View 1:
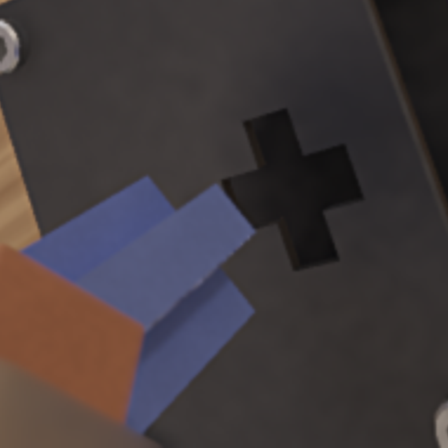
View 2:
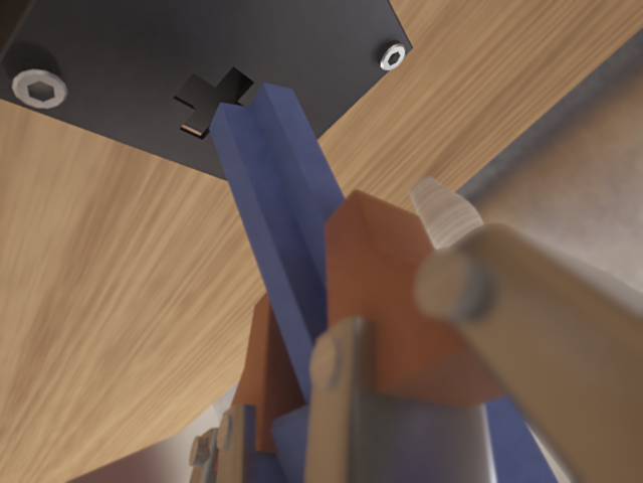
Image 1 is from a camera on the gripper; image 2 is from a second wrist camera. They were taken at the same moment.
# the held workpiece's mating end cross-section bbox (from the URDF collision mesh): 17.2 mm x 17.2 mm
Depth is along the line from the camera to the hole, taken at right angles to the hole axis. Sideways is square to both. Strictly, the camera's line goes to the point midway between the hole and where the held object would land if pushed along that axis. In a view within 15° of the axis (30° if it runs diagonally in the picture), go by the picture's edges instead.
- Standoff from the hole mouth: 12.4 mm
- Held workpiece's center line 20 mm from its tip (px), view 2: (295, 210)
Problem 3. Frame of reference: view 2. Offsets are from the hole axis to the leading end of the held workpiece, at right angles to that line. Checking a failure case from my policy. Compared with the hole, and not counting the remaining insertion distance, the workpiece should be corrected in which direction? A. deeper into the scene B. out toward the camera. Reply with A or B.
A
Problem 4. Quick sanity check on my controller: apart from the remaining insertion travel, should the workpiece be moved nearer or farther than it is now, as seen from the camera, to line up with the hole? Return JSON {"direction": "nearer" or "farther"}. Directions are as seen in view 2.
{"direction": "farther"}
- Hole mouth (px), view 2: (216, 105)
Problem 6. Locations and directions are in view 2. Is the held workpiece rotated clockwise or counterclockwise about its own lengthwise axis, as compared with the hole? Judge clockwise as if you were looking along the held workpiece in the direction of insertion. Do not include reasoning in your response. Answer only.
Counterclockwise
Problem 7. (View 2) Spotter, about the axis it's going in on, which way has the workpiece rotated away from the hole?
Counterclockwise
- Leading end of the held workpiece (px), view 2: (257, 121)
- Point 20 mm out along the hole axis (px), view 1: (176, 272)
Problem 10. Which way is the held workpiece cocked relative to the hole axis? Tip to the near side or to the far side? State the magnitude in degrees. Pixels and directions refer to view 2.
2.9 degrees to the near side
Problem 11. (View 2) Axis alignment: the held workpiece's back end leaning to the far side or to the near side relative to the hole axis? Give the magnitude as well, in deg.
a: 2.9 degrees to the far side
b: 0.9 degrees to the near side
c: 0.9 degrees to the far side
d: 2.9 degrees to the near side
a
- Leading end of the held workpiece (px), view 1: (181, 260)
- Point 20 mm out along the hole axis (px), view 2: (255, 174)
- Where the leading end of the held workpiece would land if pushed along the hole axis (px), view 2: (232, 80)
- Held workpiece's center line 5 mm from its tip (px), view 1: (153, 282)
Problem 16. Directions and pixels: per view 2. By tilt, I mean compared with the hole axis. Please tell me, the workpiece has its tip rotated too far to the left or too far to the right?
Too far to the right.
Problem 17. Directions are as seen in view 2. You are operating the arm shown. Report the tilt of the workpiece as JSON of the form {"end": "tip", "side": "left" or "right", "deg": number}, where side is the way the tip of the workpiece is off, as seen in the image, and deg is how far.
{"end": "tip", "side": "right", "deg": 7.1}
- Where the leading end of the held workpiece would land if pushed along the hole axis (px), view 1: (249, 212)
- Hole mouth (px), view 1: (290, 189)
